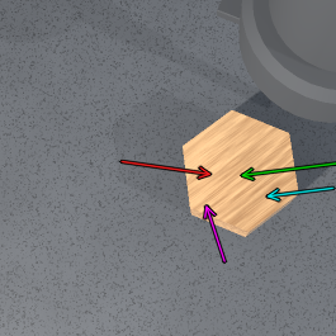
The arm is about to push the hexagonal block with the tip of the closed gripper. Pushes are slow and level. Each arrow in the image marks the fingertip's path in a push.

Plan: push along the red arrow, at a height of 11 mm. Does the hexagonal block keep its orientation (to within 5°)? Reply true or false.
true
